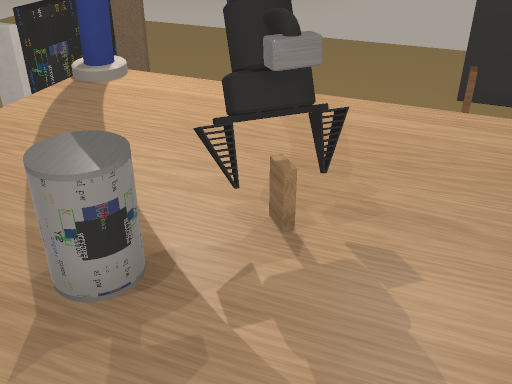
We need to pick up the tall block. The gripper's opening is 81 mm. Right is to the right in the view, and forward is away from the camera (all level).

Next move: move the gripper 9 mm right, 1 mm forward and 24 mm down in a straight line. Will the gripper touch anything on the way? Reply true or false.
false
